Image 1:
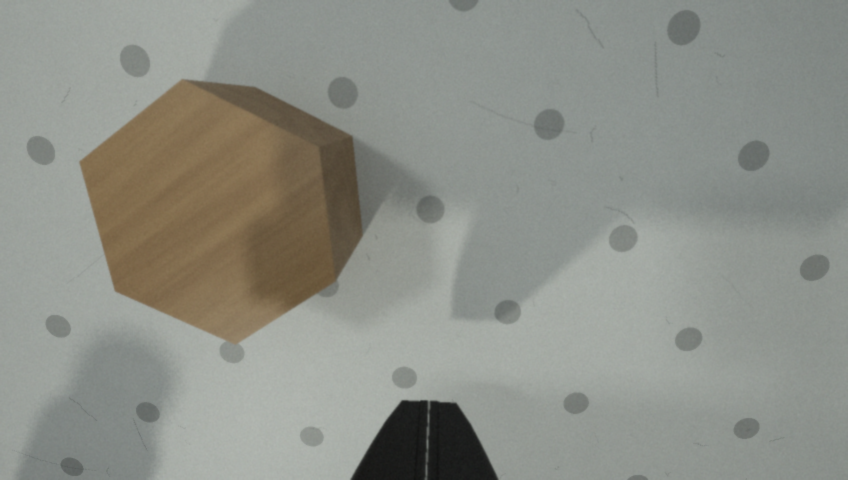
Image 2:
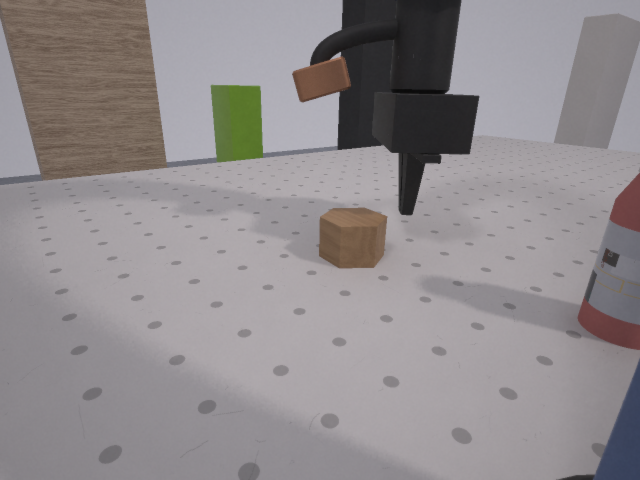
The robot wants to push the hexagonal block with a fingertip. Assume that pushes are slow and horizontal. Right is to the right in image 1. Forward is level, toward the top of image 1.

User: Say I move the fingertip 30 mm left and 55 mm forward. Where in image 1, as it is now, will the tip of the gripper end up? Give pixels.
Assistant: [290, 195]

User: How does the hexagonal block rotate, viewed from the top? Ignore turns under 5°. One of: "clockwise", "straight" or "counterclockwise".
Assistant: counterclockwise

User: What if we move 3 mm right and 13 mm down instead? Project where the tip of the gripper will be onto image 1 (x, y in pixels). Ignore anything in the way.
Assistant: [439, 384]

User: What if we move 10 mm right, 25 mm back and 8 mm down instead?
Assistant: [465, 474]

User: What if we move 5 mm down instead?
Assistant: [429, 403]
